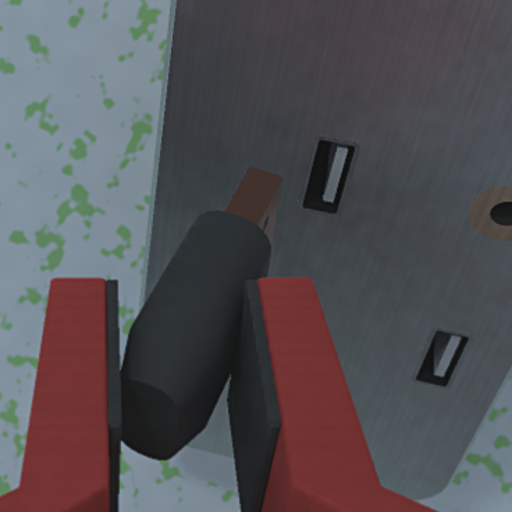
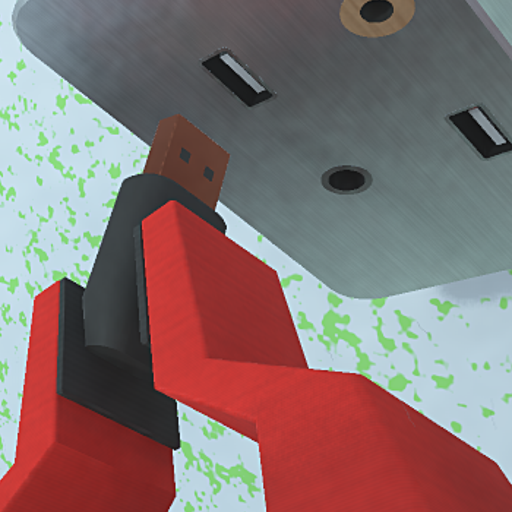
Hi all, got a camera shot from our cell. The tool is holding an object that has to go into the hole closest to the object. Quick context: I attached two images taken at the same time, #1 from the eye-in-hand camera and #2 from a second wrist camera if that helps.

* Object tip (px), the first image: (260, 205)
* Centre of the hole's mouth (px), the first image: (327, 177)
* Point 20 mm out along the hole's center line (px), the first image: (313, 285)
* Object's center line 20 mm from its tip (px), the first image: (205, 310)
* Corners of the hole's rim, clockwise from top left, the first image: (319, 139), (355, 146), (336, 214), (301, 207)
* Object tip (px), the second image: (195, 136)
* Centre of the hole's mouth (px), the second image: (237, 79)
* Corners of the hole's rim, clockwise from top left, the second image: (200, 63), (225, 49), (274, 96), (249, 107)
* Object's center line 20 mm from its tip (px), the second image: (161, 251)
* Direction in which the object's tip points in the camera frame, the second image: [0.31, -0.83, 0.46]
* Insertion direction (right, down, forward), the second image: [0.18, -0.79, 0.59]
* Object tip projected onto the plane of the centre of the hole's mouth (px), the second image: (200, 101)
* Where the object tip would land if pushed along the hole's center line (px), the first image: (268, 169)
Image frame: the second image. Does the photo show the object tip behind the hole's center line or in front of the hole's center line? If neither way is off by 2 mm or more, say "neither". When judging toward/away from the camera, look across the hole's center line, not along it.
Behind
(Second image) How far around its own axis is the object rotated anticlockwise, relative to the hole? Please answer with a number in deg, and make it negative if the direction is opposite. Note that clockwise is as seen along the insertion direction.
+2
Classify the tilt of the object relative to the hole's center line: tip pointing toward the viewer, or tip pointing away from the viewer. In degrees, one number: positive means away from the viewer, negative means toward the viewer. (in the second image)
-7
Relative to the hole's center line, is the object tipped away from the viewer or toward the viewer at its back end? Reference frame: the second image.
Away
